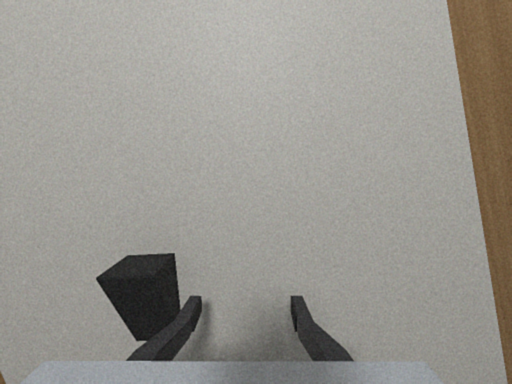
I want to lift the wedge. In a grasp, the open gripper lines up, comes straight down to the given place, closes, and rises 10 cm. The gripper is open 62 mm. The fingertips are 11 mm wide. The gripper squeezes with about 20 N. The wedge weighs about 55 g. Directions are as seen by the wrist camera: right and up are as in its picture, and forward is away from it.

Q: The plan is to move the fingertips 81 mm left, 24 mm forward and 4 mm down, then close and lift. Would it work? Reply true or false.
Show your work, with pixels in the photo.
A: Open fingertips: (107, 294) and (184, 294)
Their height above the table: 7 mm
Way in: clear.
The fingers overlap it by 20 mm from their tips.
Width at the pads: 38 mm
Once gripped, the pads press on it head-on.
Weight: about 55 g
Center of mass: (147, 293), 4 mm horizontally from the middle of where it's gripped
The pads can hold that.
Answer: true
